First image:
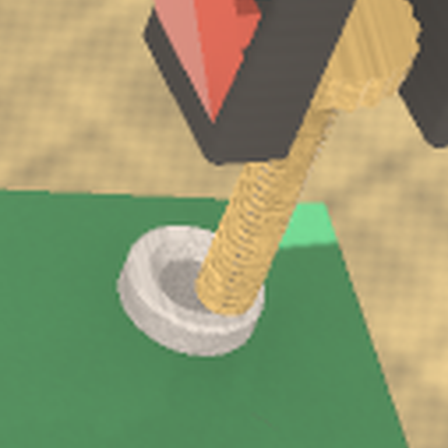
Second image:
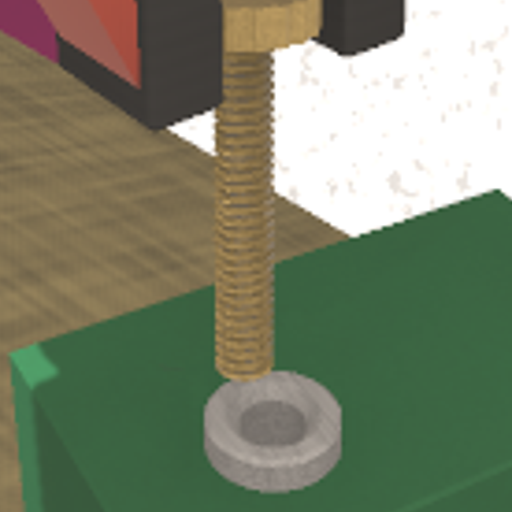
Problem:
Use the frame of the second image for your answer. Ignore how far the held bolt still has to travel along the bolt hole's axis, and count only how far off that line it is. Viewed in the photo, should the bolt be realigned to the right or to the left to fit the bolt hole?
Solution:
Right
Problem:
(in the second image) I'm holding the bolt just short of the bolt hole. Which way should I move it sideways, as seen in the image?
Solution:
Right.
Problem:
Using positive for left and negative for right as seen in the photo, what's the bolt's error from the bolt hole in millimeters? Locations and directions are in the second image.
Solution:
+2.3 mm
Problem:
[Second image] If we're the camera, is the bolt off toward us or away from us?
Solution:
away from us
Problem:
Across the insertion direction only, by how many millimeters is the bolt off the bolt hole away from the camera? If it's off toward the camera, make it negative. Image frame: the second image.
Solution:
+3.0 mm
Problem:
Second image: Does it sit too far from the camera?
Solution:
Yes.
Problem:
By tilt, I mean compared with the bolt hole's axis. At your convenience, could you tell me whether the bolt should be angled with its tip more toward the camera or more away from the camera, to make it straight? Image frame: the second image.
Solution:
Away
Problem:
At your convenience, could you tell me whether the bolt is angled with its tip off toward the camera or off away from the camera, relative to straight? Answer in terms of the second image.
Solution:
Toward
